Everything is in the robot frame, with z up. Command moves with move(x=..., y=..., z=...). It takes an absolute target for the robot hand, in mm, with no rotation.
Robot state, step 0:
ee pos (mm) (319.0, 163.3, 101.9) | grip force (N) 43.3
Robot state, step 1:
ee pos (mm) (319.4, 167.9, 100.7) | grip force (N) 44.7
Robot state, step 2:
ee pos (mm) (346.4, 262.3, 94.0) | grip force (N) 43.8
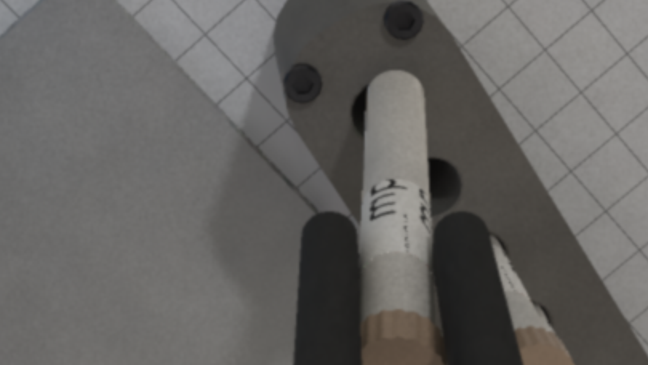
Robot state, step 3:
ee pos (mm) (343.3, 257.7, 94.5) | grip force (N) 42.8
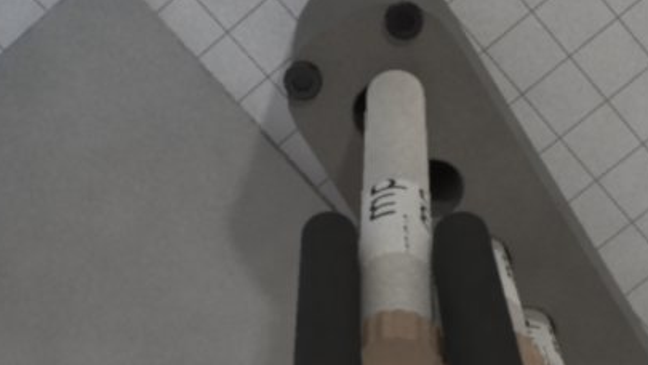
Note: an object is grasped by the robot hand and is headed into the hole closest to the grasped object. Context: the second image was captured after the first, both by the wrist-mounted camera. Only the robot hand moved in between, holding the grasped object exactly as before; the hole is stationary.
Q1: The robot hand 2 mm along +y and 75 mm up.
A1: move(x=343.3, y=259.7, z=169.5)

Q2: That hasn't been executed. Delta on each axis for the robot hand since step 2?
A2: (-3.1, -4.6, 0.5)

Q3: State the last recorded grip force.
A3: 42.8 N
